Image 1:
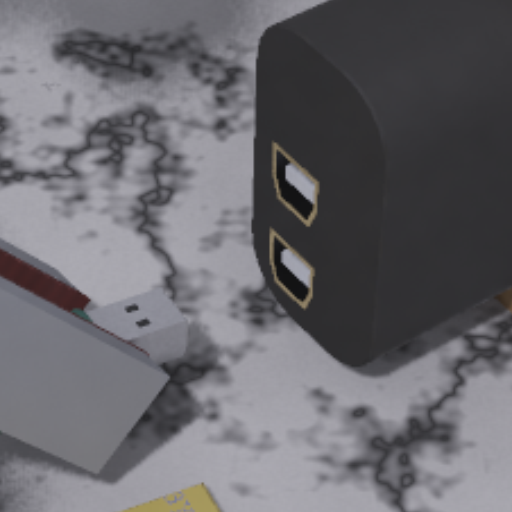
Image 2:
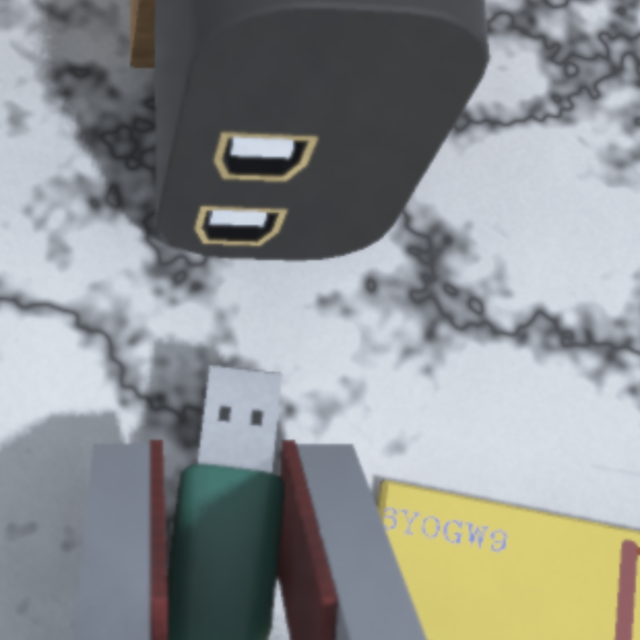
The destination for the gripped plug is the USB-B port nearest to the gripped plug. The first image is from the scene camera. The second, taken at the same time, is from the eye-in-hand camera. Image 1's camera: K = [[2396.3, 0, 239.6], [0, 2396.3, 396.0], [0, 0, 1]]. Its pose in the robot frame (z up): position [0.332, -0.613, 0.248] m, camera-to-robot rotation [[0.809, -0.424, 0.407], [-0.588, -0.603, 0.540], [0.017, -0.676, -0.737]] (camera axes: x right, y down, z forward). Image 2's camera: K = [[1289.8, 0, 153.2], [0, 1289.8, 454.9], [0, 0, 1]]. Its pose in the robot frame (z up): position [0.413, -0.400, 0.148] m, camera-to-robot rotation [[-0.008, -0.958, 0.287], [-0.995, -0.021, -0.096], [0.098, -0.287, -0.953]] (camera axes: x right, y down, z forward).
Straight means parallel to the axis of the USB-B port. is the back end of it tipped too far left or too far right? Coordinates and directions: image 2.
left
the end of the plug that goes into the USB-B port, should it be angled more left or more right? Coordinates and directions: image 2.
left
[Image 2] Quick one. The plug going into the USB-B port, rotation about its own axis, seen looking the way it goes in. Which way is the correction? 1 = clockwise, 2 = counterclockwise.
1
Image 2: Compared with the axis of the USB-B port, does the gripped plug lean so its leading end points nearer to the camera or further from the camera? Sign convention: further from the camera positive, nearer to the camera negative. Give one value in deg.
+3
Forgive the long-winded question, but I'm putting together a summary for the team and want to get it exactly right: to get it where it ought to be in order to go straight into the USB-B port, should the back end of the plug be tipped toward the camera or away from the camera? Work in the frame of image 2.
Away
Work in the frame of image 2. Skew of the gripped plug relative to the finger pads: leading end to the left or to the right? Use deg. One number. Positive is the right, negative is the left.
+7
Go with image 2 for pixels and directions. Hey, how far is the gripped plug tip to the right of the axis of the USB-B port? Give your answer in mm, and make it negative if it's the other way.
+0.2
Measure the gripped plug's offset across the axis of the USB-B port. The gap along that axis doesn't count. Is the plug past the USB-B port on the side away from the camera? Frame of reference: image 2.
No
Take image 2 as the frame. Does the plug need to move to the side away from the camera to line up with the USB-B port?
Yes
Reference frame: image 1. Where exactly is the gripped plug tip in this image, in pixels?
(175, 323)
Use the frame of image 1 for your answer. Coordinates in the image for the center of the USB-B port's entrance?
(291, 271)
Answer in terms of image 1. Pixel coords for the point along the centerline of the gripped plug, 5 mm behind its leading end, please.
(142, 334)
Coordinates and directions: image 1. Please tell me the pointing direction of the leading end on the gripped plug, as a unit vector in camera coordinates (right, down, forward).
[0.88, -0.32, 0.35]
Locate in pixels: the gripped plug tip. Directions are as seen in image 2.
(243, 380)
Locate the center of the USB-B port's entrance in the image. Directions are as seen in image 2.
(237, 226)
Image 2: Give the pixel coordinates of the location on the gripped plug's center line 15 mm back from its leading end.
(229, 506)
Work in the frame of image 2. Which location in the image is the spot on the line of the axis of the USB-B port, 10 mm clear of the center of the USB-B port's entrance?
(240, 304)
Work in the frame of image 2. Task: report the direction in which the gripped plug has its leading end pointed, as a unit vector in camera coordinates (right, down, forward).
[0.13, -0.94, 0.32]
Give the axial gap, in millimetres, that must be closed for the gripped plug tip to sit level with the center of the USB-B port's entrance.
19.8 mm
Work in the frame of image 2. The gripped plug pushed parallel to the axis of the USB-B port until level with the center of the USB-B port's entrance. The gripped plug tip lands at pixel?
(239, 221)
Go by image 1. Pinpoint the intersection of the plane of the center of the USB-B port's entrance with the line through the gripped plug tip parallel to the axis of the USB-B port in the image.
(291, 265)
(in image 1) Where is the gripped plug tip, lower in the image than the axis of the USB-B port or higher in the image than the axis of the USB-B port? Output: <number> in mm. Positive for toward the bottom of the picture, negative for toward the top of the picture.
-0.8
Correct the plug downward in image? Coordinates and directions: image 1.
Yes
